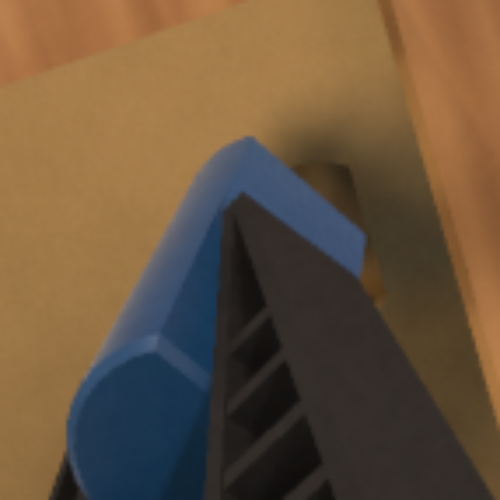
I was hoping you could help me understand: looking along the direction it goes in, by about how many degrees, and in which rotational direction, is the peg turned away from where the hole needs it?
30° counterclockwise

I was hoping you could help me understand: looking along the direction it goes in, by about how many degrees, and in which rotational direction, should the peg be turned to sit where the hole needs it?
30° clockwise

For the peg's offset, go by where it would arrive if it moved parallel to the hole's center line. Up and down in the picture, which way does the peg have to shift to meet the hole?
Down

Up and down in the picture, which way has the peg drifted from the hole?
Up

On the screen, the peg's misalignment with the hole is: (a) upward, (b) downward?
(a) upward

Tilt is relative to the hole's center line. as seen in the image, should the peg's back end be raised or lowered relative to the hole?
it should be raised.

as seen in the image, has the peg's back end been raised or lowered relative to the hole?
it's been lowered.

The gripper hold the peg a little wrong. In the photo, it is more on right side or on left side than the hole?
Left side

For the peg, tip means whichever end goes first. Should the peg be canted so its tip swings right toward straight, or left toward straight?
Right
